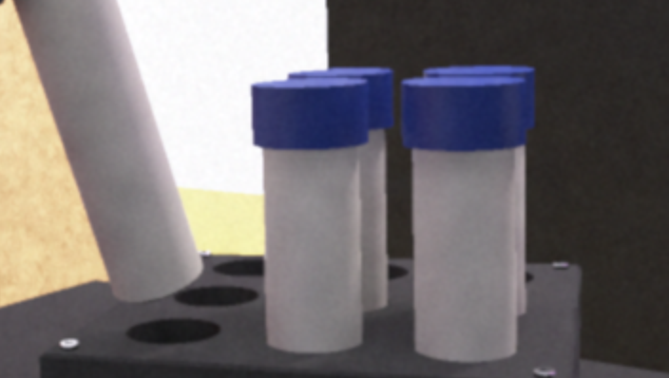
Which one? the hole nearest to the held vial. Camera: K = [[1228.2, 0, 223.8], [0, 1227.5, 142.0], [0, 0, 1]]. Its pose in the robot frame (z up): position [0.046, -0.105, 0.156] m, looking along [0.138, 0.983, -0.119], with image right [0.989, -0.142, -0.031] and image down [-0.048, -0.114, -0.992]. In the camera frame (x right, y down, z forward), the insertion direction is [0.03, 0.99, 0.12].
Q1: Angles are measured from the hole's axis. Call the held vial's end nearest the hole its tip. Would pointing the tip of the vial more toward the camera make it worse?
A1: No
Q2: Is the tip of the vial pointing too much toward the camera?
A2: No
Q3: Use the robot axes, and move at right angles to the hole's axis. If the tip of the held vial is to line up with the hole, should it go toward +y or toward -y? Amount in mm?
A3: 2 mm +y
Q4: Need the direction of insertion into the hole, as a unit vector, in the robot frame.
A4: [0.00, 0.00, -1.00]
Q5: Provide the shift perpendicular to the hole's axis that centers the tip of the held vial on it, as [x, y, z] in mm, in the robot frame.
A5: [3.4, 2.2, 0.0]
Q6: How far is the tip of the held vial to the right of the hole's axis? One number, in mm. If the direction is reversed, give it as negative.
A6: -3
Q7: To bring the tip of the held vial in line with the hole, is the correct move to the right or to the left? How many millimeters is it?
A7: 3 mm right
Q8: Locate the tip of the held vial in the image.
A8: (159, 281)
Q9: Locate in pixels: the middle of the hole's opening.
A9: (173, 330)
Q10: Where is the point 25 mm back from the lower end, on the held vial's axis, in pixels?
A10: (129, 192)
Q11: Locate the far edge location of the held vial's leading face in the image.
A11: (156, 265)
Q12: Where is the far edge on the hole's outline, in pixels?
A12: (173, 318)
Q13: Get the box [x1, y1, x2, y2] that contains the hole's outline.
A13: [125, 318, 221, 344]
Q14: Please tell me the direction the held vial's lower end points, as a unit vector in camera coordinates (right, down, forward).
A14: [0.27, 0.91, 0.32]
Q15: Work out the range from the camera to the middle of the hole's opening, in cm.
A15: 31.5 cm
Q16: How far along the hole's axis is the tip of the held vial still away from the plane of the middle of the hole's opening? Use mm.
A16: 13 mm
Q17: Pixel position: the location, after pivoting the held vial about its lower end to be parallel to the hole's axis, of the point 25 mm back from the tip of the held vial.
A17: (155, 182)
